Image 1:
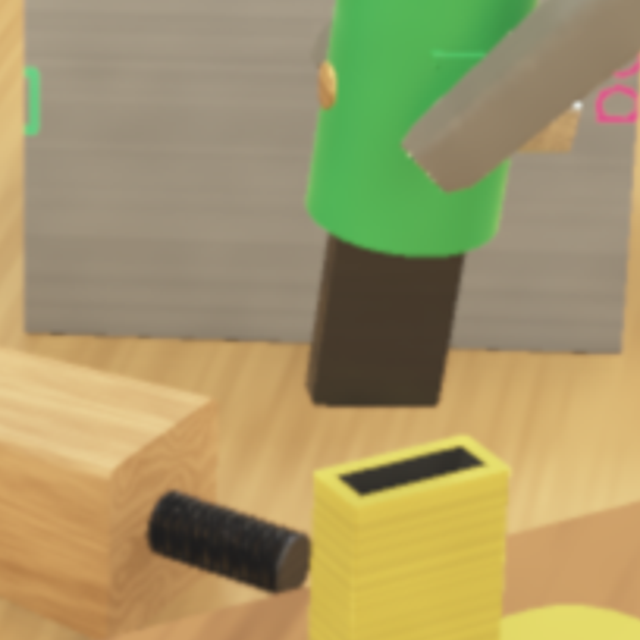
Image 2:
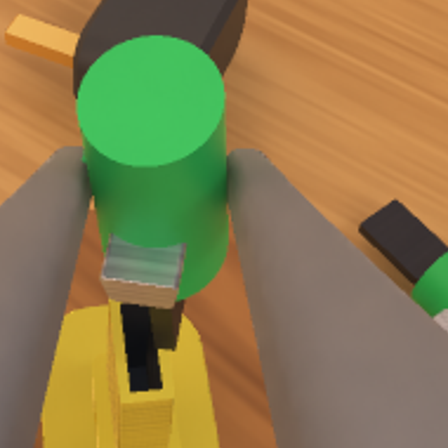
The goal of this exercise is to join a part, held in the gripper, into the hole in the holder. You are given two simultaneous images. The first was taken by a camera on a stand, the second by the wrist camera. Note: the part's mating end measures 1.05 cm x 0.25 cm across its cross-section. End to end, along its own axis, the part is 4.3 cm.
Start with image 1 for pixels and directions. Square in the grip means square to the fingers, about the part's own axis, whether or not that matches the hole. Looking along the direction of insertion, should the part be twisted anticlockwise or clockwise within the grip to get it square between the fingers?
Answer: anticlockwise
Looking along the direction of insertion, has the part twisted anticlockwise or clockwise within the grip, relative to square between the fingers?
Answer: clockwise
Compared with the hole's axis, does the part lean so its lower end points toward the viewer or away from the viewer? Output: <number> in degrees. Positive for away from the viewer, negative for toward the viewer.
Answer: 4
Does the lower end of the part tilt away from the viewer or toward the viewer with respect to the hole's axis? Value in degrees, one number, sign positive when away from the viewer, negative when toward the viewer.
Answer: 4
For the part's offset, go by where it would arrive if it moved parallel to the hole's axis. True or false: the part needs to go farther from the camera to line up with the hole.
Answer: False
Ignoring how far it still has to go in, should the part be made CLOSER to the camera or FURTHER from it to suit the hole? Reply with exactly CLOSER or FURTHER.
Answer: CLOSER
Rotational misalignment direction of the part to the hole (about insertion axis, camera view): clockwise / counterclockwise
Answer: clockwise
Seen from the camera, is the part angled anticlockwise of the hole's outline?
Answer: No
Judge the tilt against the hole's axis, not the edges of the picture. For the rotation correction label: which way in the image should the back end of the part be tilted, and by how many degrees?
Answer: Left, 6°
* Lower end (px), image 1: x=371, y=399
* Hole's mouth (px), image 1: x=411, y=470
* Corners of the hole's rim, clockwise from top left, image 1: x=334, y=475, x=461, y=444, x=489, y=465, x=360, y=497
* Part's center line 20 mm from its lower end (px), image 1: x=407, y=178
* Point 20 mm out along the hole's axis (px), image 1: x=421, y=240
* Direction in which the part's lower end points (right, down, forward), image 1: [-0.08, 0.91, 0.42]
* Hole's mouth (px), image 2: x=140, y=345
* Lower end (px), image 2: x=173, y=311
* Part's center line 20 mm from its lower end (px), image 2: x=164, y=225
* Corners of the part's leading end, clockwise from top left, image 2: x=171, y=272, x=189, y=275, x=175, y=351, x=156, y=348
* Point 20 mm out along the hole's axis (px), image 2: x=147, y=254
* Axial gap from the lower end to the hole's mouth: 4.8 mm
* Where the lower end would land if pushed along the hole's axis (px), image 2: x=171, y=331
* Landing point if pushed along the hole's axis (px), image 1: x=369, y=453
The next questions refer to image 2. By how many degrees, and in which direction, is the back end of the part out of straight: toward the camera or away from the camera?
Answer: 4°, toward the camera
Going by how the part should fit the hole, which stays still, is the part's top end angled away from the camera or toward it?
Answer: The top end is angled 4 degrees toward the camera.
